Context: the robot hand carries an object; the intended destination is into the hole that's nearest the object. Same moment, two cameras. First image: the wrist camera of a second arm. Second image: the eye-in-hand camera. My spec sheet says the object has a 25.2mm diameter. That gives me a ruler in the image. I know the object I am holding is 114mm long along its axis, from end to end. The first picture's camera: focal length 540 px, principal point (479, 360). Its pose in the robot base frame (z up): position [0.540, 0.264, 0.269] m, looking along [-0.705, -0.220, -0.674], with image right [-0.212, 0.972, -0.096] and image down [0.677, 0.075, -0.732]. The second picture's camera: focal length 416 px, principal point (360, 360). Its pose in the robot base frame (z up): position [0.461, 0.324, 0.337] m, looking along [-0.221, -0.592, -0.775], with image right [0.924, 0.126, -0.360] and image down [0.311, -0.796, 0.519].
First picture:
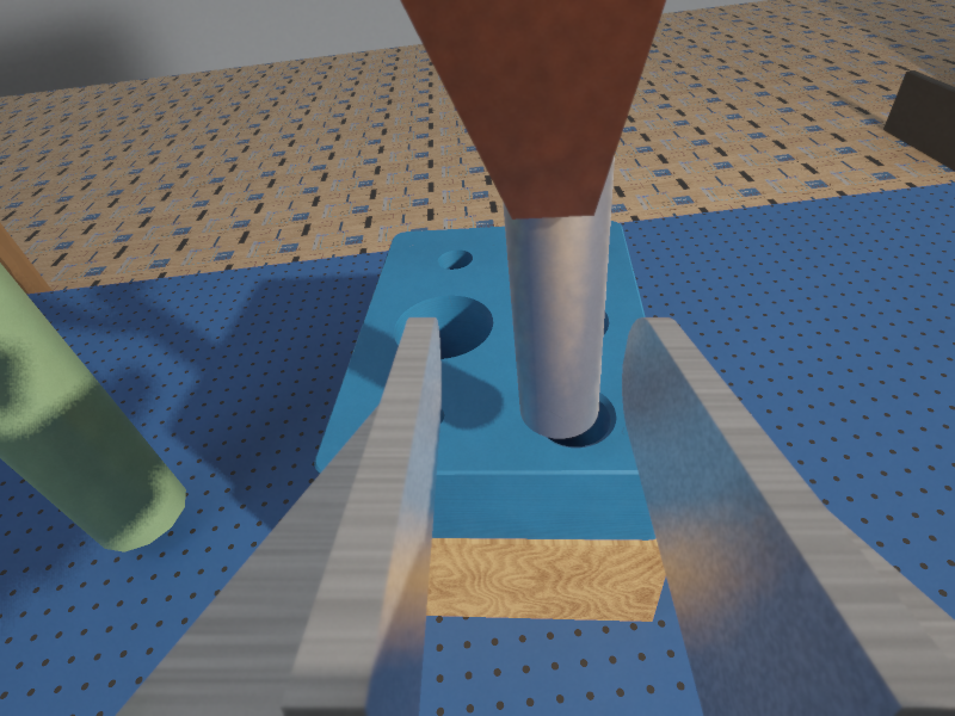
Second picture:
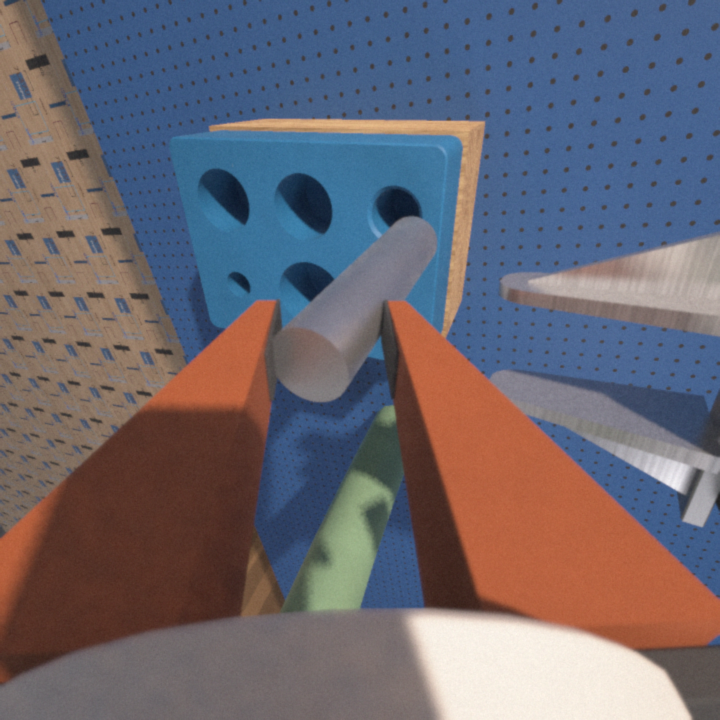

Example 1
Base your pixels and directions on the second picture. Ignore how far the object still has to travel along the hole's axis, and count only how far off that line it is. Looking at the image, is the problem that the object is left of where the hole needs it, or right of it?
It's right of it.

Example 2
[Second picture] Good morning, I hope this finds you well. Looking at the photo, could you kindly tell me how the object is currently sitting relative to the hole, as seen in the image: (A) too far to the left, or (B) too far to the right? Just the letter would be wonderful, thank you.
B

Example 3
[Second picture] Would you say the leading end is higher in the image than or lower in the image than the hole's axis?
Lower

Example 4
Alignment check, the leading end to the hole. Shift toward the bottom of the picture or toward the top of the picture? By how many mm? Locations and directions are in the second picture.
6 mm up
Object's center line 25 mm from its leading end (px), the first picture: (558, 350)
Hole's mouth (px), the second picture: (394, 216)
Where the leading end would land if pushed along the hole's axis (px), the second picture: (422, 230)
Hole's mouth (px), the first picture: (573, 414)
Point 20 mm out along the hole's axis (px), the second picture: (382, 226)
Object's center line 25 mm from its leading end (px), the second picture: (397, 259)
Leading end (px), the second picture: (412, 242)
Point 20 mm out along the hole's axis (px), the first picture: (574, 376)
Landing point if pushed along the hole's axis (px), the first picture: (558, 449)
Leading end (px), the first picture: (558, 408)
